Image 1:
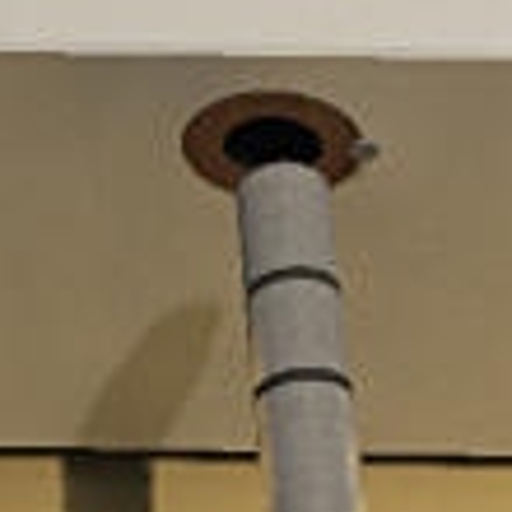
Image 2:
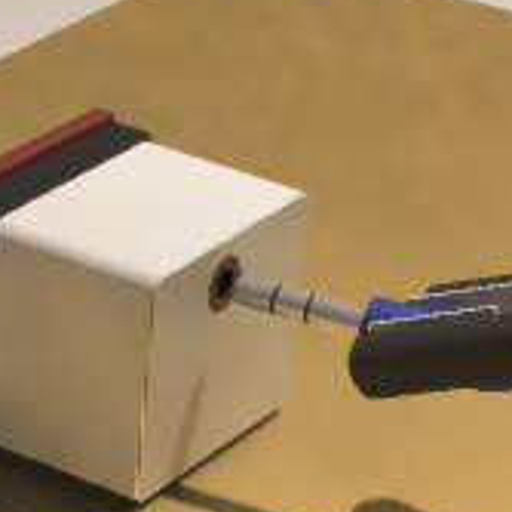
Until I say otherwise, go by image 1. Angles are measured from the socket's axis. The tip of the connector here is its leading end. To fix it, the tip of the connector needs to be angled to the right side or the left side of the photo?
It needs to be angled to the right side.
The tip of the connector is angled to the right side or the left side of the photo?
It is angled to the left side.
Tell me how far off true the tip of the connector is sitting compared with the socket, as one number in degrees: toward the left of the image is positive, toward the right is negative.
6°
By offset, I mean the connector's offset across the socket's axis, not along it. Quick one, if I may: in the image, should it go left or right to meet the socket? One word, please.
left
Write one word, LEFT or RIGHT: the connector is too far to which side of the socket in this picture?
RIGHT
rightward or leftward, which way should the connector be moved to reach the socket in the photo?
leftward
